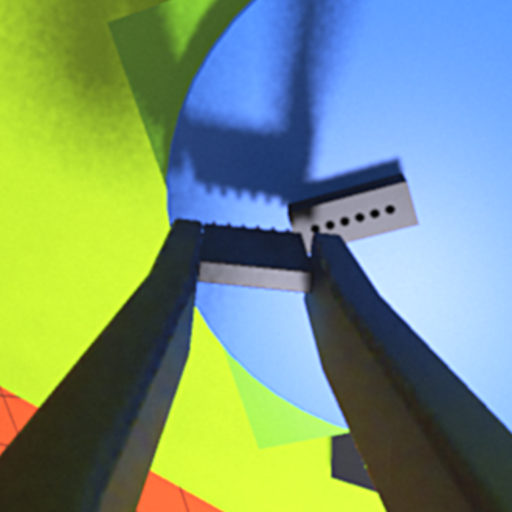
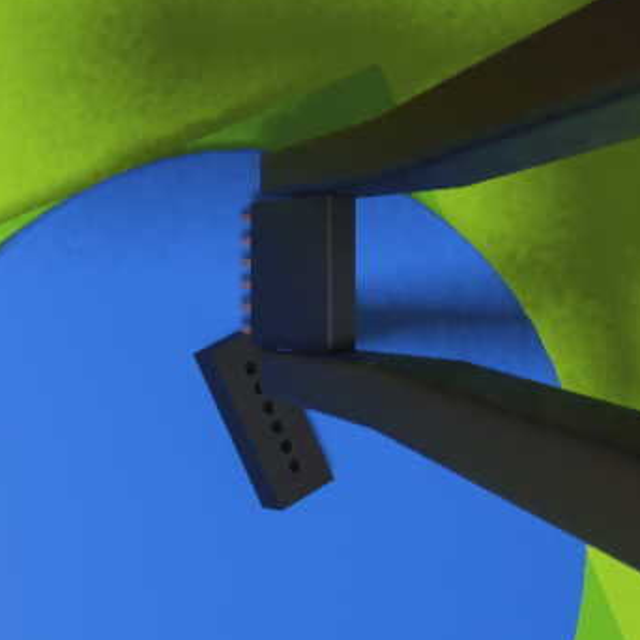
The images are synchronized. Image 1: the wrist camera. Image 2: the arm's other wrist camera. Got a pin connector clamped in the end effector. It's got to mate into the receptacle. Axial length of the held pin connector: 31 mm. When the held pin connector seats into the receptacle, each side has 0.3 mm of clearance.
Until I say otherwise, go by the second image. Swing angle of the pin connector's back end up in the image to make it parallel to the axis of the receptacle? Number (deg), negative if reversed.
6

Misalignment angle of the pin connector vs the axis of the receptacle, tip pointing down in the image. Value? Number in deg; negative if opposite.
-6

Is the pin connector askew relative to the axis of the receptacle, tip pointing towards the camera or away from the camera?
towards

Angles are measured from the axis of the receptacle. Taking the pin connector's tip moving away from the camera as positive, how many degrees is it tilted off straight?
-2°

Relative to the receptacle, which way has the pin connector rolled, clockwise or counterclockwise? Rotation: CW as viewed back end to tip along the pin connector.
clockwise

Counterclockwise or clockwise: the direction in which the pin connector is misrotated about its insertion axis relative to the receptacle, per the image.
clockwise

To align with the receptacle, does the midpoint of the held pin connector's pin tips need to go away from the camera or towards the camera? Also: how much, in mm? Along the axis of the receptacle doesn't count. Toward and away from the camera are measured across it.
away, 3 mm
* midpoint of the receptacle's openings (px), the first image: (352, 219)
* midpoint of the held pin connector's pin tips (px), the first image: (250, 227)
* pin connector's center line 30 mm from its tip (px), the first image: (255, 275)
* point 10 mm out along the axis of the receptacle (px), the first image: (355, 234)
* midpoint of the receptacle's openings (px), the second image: (273, 416)
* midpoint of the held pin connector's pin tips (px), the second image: (243, 274)
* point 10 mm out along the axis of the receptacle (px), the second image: (301, 417)
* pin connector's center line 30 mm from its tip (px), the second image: (339, 274)
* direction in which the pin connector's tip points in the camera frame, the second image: [-0.48, 0.00, 0.88]
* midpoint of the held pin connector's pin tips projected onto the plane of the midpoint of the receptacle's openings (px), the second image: (240, 274)
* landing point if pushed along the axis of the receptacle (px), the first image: (250, 225)

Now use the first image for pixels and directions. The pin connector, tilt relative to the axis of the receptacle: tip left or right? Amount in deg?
left, 6°

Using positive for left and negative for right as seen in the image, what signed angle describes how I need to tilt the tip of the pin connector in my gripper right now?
-6°
